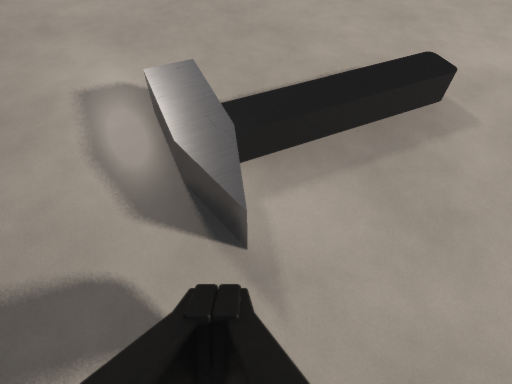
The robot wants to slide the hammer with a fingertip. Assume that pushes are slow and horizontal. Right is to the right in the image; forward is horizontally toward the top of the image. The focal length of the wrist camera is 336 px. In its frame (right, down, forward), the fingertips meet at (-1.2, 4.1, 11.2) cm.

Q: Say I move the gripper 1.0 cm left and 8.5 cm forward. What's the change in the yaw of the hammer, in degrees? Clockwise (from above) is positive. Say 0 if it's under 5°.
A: -27

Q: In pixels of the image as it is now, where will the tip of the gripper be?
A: (209, 142)

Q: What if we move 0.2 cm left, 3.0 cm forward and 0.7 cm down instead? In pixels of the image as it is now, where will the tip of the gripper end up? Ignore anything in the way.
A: (219, 248)

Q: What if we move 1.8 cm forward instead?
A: (221, 267)

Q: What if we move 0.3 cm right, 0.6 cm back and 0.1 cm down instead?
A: (226, 334)

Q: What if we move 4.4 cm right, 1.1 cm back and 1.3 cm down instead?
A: (345, 362)

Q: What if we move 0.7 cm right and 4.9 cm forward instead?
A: (243, 199)
